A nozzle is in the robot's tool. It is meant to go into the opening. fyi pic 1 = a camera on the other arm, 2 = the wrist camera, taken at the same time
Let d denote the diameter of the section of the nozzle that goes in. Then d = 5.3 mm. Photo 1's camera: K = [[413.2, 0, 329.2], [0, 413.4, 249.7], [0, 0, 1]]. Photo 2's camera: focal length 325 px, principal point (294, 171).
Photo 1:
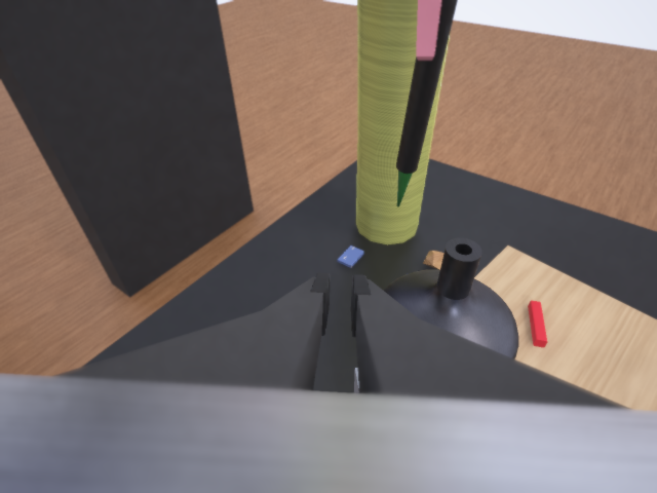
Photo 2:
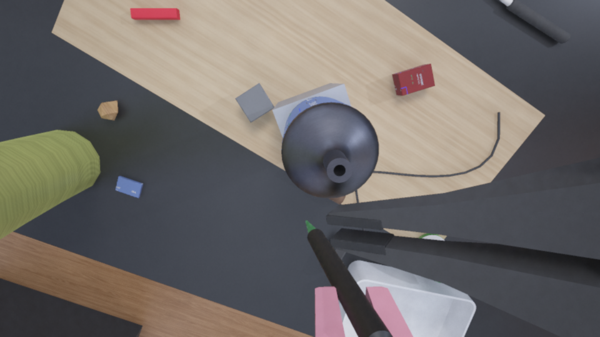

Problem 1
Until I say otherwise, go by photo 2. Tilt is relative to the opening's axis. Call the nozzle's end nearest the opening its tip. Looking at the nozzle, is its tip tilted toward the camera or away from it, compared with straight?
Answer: away

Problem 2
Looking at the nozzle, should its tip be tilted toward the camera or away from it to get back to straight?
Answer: toward

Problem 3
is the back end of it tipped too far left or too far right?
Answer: right

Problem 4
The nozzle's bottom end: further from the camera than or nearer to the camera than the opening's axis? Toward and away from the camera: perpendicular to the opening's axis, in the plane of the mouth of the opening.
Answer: Further

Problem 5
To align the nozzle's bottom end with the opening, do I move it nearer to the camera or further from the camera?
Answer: Nearer

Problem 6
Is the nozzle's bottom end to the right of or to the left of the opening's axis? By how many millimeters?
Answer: 21.9 mm left

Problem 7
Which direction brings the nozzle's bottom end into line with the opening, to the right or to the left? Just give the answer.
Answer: Right
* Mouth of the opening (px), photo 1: (463, 249)
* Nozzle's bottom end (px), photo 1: (398, 206)
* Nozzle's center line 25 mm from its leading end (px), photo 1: (409, 154)
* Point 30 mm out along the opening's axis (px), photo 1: (483, 176)
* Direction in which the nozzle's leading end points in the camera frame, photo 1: [-0.02, 0.61, 0.79]
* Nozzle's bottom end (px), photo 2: (306, 221)
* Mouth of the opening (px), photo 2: (339, 170)
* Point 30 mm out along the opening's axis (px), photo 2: (349, 190)
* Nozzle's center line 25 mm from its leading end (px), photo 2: (318, 241)
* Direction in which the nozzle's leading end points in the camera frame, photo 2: [-0.17, -0.19, 0.97]
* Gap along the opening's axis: 3.4 mm
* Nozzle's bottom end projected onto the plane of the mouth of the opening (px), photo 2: (306, 218)
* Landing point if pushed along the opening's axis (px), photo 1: (397, 213)

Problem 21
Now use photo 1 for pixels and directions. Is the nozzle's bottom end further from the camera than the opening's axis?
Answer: Yes

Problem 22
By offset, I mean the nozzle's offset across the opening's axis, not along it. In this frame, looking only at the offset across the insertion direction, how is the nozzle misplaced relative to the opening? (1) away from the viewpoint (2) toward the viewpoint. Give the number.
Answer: 1
